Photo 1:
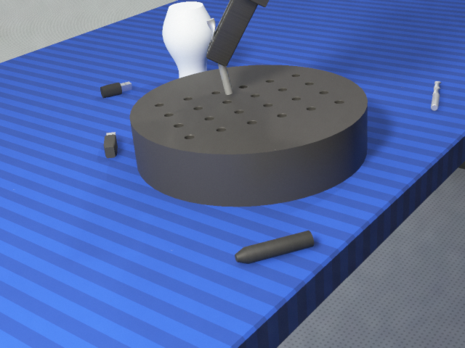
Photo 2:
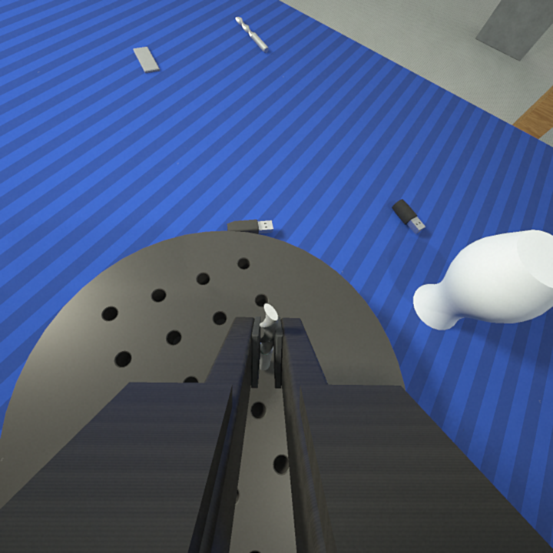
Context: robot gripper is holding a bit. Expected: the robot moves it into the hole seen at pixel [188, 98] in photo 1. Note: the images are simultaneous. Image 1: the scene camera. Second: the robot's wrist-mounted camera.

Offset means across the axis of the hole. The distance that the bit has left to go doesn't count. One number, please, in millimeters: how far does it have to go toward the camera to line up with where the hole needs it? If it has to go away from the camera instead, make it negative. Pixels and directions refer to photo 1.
-3 mm

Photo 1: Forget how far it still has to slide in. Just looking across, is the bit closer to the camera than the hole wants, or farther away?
closer

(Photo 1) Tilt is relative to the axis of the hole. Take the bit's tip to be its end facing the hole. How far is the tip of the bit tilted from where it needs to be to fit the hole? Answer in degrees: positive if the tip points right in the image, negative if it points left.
+9°

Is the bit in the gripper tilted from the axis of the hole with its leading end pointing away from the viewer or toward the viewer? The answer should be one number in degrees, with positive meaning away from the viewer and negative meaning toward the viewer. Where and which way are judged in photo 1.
+2

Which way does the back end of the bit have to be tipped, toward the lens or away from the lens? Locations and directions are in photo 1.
Away from the lens

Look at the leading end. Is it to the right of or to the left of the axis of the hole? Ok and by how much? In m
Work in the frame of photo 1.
right, 0.036 m

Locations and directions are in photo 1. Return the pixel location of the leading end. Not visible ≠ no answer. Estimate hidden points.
(229, 93)

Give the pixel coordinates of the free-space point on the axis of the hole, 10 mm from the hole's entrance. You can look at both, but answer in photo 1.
(186, 87)

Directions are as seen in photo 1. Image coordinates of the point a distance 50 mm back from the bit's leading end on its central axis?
(215, 39)

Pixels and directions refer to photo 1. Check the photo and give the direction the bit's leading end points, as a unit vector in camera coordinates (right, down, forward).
[0.23, 0.84, 0.49]

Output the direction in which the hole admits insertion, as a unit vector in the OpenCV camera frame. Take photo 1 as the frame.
[0.08, 0.89, 0.45]

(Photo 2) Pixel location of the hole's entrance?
(261, 300)

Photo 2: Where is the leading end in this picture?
(263, 364)

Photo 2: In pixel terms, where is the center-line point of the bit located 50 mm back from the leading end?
(268, 330)

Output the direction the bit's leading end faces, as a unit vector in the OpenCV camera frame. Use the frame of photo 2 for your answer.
[-0.07, 0.52, 0.85]

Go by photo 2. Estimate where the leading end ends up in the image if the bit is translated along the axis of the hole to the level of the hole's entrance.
(263, 364)

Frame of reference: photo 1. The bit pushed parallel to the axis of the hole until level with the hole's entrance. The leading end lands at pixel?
(229, 96)
